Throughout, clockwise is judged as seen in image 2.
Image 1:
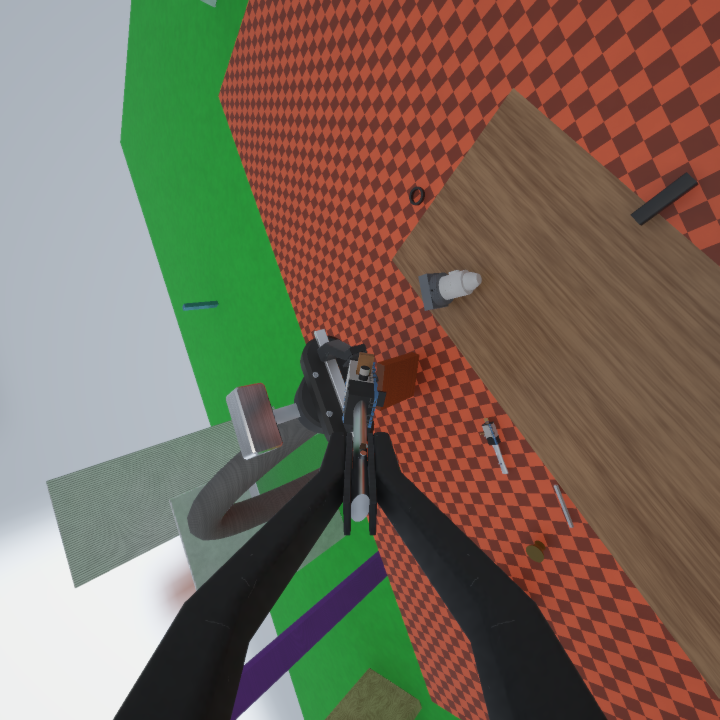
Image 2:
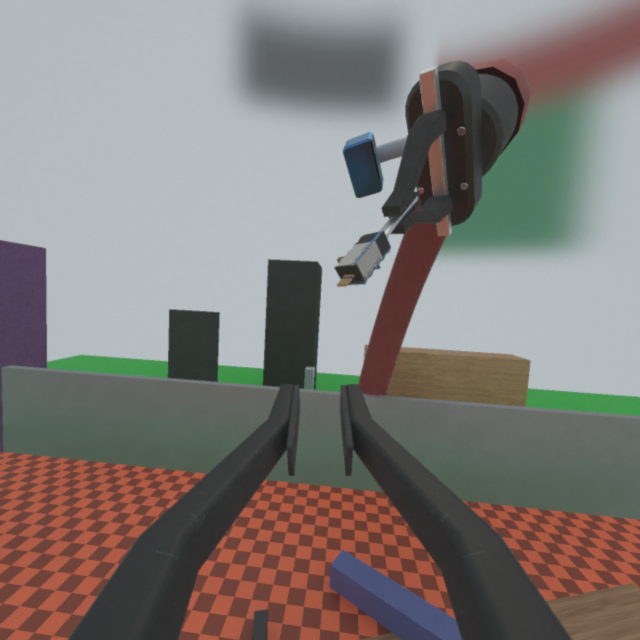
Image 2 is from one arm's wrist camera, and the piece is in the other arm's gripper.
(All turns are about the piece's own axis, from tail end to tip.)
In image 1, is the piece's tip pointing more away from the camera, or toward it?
Away
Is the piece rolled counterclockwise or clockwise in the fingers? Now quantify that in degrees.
Counterclockwise, 10 deg
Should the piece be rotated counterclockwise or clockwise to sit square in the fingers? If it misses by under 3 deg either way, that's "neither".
Clockwise
